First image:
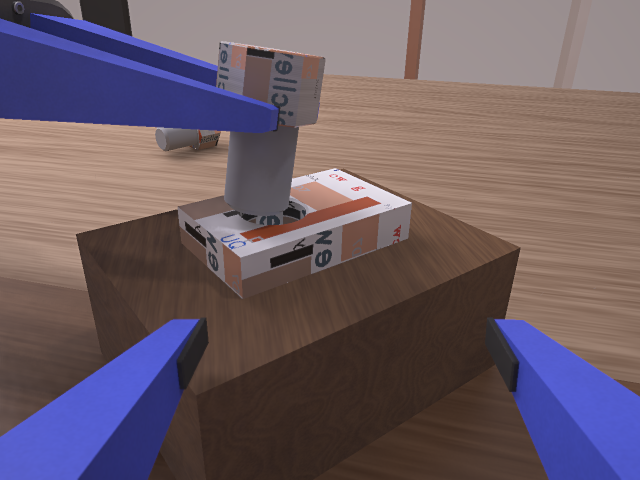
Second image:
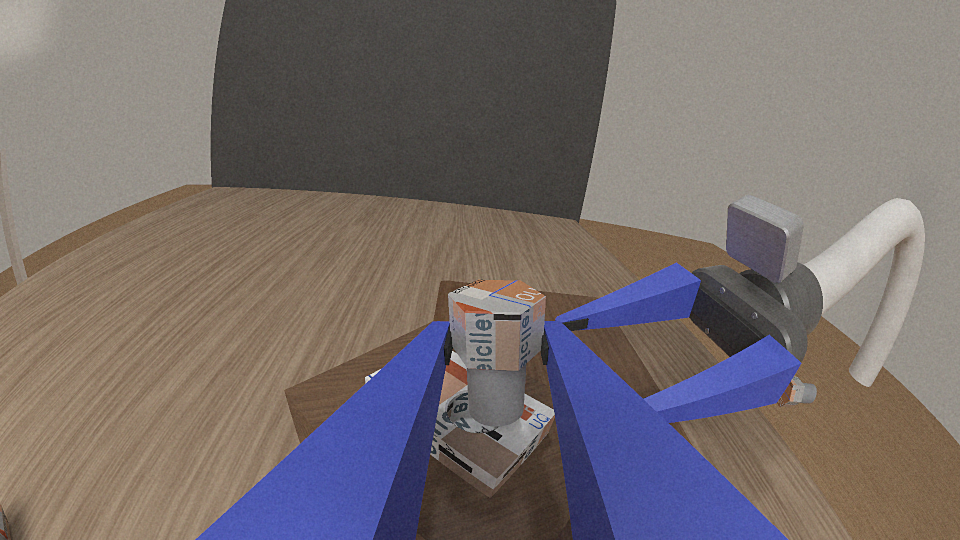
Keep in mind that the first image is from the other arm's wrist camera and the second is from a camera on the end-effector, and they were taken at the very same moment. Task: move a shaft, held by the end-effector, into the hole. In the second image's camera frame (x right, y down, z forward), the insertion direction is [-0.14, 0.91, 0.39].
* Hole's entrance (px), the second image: [475, 410]
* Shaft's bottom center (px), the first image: [255, 207]
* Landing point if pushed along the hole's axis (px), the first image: [256, 217]
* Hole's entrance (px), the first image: [273, 209]
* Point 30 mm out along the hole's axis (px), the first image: [271, 127]
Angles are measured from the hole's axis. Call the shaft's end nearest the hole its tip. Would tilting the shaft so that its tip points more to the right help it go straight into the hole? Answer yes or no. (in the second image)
no
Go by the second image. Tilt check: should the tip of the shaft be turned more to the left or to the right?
left
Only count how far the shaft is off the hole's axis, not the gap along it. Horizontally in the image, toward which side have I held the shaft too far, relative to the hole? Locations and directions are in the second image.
The right.
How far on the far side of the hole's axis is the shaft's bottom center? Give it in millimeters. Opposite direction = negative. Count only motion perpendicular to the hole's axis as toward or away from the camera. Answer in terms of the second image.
-2.0
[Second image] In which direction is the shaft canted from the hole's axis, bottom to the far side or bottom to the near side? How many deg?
Near side, 4°
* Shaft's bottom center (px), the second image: [496, 411]
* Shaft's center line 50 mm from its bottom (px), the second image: [496, 299]
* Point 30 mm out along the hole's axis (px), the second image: [486, 354]
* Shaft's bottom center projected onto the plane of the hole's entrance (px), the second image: [494, 417]
